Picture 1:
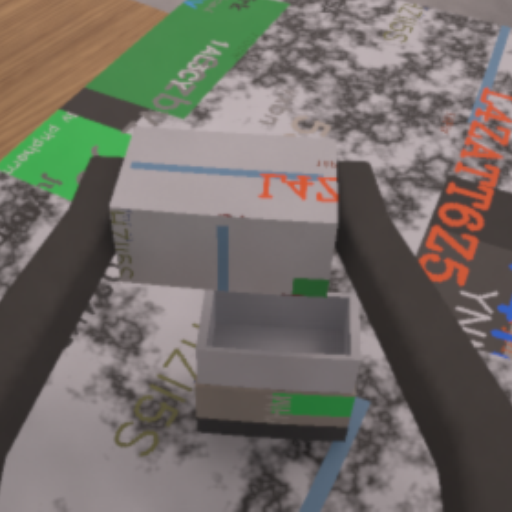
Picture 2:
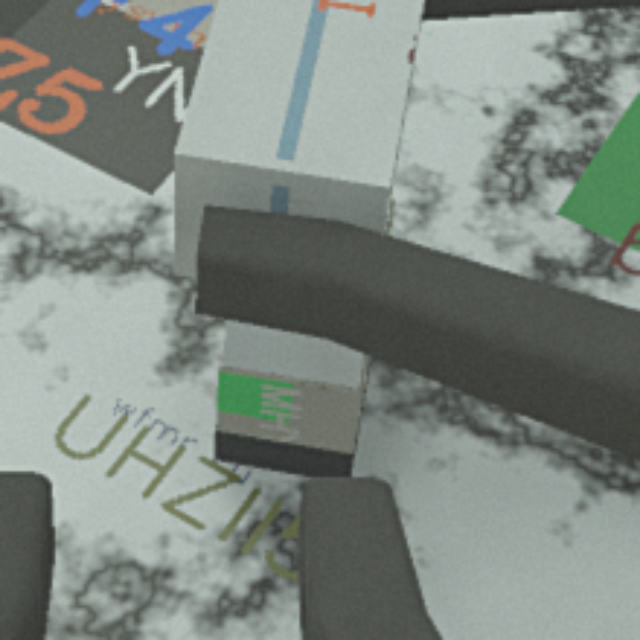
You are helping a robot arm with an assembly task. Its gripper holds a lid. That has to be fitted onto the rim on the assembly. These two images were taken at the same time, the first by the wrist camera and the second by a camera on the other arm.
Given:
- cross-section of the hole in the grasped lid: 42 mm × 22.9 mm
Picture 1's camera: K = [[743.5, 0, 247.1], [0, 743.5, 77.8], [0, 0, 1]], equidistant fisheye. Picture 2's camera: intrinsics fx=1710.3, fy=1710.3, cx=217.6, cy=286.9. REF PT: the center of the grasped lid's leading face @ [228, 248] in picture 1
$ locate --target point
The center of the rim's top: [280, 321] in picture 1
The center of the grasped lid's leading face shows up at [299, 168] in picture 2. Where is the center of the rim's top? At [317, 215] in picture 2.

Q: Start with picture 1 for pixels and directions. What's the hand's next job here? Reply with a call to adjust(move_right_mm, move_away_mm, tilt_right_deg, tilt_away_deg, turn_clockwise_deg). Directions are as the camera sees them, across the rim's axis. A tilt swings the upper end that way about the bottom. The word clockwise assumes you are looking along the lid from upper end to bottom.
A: adjust(13.2, -2.6, 0, 0, 0)
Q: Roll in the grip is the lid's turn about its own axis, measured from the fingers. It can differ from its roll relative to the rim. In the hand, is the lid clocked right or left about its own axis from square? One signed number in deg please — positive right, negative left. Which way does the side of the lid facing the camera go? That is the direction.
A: -4
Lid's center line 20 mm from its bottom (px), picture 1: [228, 185]
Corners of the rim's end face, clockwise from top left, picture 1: [205, 284], [358, 293], [360, 360], [195, 349]
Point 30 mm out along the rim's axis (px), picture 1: [286, 241]
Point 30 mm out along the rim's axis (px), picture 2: [331, 77]
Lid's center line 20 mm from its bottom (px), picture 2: [309, 65]
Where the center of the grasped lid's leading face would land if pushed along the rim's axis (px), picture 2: [290, 278]
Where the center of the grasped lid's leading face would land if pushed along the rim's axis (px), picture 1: [228, 311]
